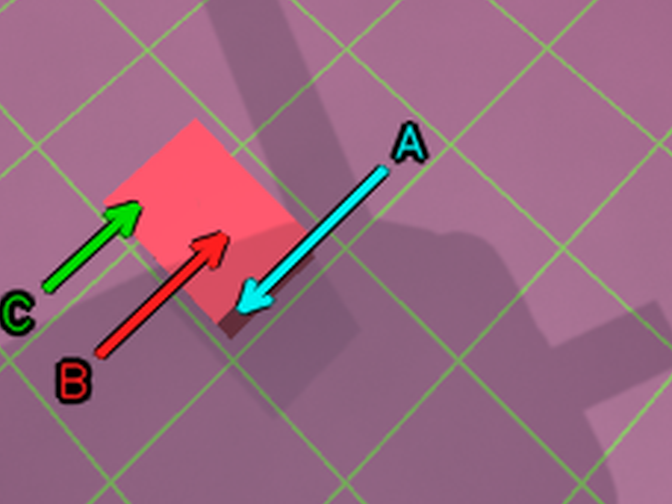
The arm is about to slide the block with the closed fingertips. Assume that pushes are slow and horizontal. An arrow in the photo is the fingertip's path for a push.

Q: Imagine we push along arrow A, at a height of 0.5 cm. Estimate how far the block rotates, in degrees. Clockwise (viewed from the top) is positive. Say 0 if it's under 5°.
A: 72
